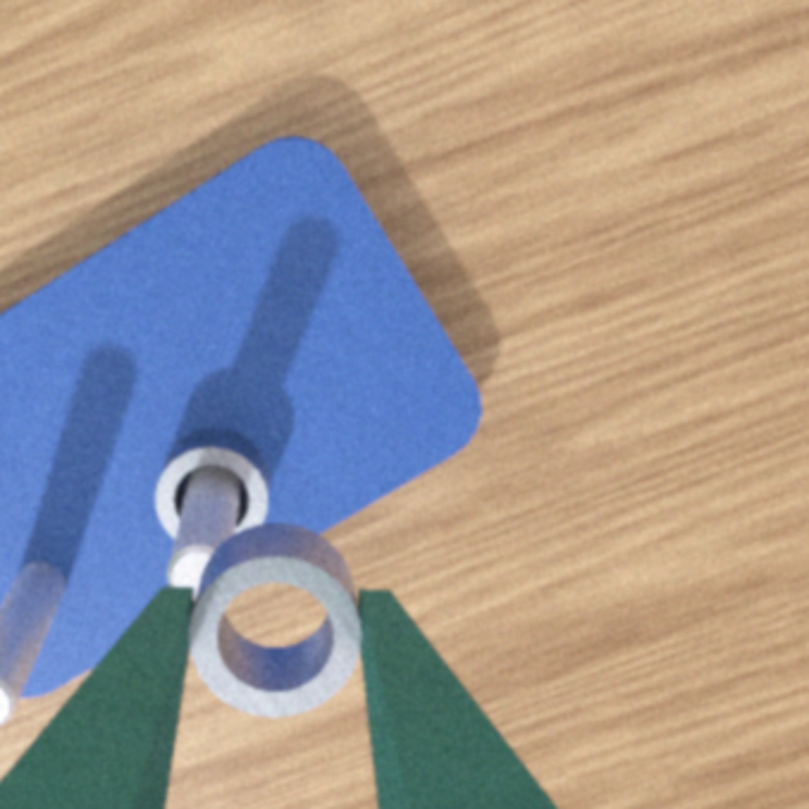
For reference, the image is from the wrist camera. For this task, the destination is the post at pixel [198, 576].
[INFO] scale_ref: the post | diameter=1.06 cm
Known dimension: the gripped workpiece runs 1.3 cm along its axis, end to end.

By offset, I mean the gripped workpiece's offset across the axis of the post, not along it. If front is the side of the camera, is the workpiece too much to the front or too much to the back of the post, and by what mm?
Too much to the front, 11.6 mm.

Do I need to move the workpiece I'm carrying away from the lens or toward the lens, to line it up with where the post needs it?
I need to move it away from the lens.

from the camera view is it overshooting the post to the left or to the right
to the right

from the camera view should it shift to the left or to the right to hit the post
to the left
